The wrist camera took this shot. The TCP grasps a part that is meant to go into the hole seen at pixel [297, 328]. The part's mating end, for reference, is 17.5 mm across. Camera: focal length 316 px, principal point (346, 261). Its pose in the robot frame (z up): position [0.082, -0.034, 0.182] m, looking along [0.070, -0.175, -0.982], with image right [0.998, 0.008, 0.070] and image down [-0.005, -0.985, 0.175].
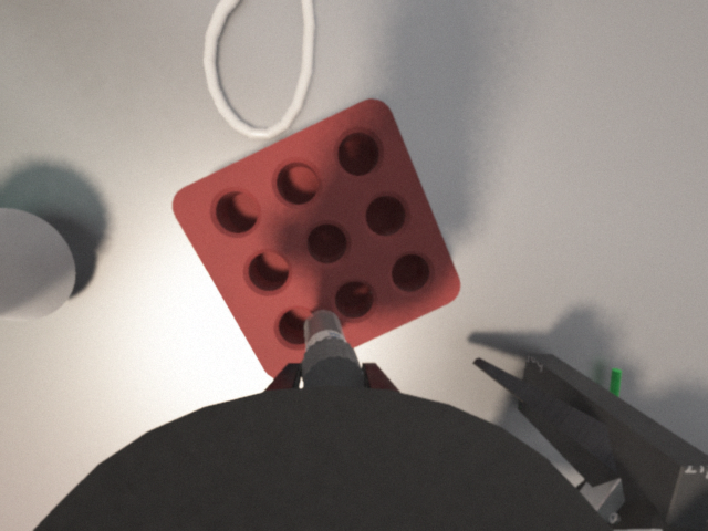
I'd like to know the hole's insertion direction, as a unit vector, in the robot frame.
[0.00, 0.00, -1.00]
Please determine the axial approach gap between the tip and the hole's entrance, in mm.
2.3
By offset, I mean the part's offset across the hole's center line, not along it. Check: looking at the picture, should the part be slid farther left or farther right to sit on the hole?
Farther left
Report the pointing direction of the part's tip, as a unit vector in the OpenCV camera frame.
[-0.16, -0.23, 0.96]
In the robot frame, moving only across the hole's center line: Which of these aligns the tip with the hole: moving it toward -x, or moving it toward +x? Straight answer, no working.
-x
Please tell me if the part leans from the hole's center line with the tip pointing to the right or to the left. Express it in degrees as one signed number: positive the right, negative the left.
-5
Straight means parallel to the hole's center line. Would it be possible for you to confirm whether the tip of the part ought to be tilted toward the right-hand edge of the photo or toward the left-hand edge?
It ought to be tilted toward the right-hand edge.
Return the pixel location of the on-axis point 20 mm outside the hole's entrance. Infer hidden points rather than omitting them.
(293, 345)
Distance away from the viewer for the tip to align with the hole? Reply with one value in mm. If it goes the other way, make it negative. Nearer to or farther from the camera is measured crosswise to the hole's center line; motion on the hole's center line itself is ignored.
3.4
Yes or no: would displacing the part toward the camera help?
No
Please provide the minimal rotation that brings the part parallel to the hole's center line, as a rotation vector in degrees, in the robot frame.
[-3, -5, 0]
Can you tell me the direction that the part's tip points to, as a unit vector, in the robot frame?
[-0.09, 0.05, -0.99]
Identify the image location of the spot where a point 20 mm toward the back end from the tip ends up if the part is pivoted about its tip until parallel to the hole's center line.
(322, 343)
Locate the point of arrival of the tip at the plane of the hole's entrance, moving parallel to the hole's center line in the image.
(322, 324)
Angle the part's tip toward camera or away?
away
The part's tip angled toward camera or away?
toward
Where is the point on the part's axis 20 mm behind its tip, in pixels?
(326, 345)
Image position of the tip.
(322, 325)
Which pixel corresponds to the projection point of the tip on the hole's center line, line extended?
(297, 329)
